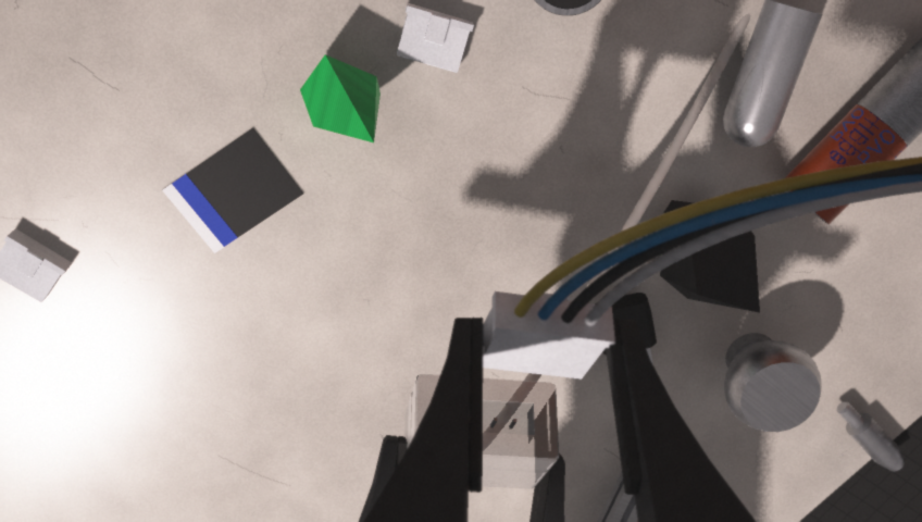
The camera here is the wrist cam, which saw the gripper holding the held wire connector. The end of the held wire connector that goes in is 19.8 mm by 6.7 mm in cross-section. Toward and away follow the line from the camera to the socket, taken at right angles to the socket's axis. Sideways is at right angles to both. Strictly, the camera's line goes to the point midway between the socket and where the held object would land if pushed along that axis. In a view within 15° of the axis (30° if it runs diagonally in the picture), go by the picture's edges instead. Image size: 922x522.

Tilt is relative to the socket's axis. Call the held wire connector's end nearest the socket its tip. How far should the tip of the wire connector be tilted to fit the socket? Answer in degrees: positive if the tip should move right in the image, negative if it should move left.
+2°
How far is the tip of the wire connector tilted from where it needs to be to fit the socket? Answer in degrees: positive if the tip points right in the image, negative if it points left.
-2°
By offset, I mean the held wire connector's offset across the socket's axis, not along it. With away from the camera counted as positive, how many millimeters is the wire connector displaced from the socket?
2.6 mm
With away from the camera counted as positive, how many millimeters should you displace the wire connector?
-2.6 mm
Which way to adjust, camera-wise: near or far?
Near.
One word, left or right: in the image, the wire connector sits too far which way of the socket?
right
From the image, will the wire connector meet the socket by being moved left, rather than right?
Yes
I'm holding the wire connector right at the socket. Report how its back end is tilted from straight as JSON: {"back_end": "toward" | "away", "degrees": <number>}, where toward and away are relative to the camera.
{"back_end": "away", "degrees": 5}
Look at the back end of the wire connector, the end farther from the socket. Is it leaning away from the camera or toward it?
Away
